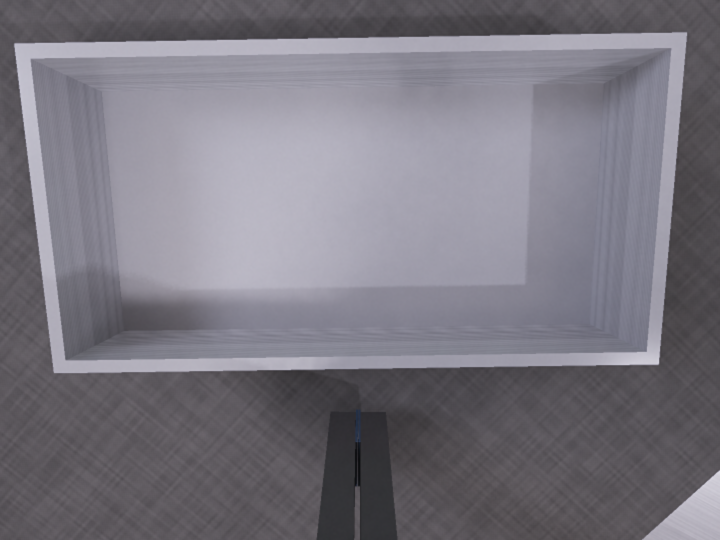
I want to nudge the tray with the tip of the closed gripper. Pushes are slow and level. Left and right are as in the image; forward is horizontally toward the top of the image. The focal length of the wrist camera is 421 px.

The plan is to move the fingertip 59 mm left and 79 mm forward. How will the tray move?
It slides, and turns clockwise by about 25° (seen from above).

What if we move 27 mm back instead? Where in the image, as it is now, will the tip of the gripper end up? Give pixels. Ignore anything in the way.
(358, 495)
